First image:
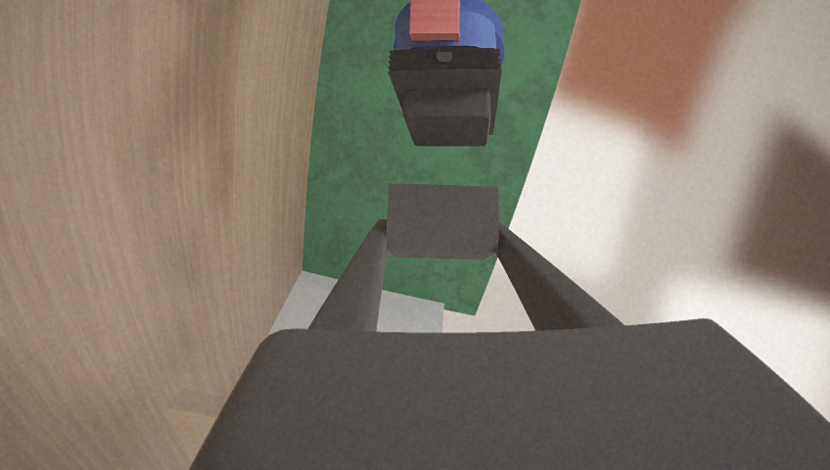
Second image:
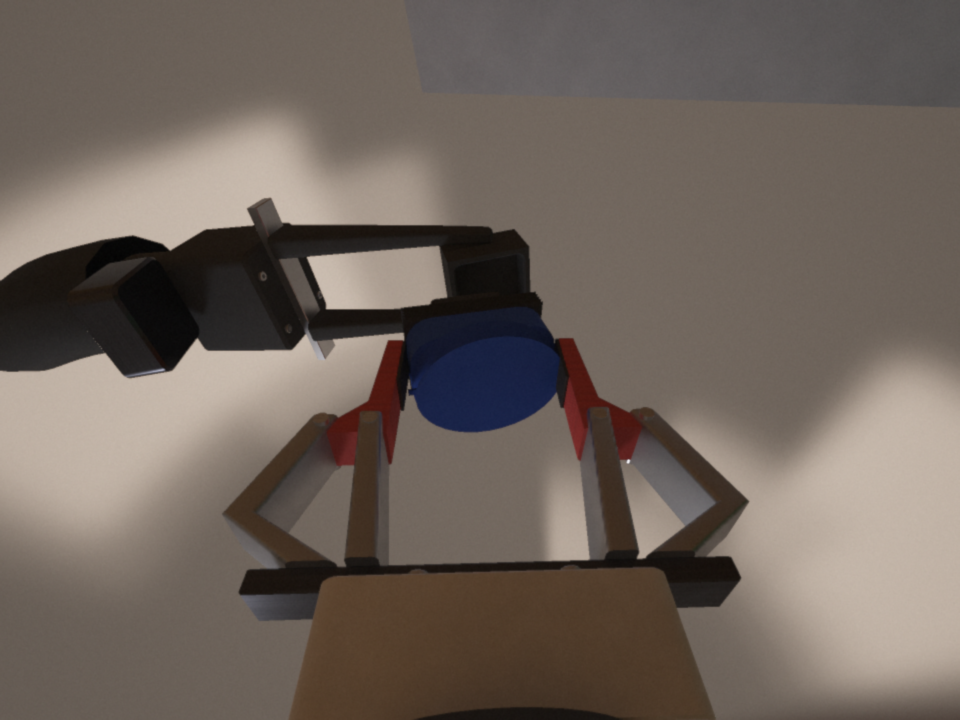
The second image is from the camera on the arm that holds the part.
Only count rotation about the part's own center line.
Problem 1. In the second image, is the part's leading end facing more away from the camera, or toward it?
away
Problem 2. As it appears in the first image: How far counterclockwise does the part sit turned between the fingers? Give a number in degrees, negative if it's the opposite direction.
0
